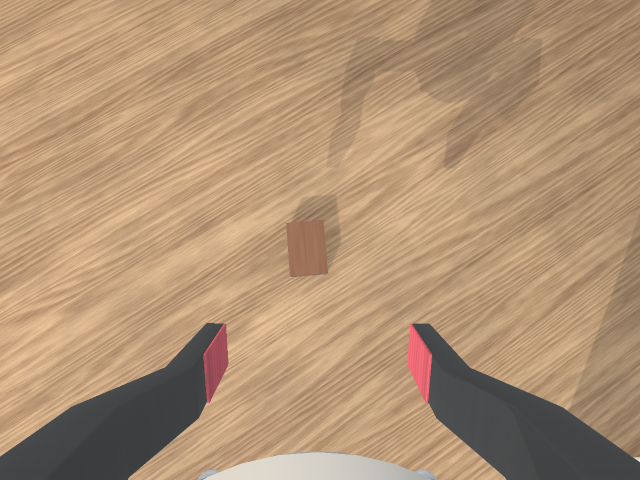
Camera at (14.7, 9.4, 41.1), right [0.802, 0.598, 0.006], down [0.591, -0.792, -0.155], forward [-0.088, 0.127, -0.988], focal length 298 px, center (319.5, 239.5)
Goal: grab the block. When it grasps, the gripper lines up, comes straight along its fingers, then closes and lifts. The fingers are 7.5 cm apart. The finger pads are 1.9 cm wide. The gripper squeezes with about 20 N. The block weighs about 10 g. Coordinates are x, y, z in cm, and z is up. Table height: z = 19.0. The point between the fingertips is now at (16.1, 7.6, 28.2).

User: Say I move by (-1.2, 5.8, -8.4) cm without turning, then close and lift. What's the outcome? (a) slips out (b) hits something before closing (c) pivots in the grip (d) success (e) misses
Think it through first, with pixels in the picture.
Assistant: Open fingertips: (300, 243) and (405, 244)
Their height above the table: 0.8 cm
Way in: a finger hits the block at (288, 260).
Answer: b

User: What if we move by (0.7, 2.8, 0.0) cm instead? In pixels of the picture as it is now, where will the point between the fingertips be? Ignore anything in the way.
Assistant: (370, 298)

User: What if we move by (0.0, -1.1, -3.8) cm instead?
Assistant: (306, 347)

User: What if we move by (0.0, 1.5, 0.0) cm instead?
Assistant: (339, 314)

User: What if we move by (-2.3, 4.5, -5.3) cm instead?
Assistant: (331, 244)
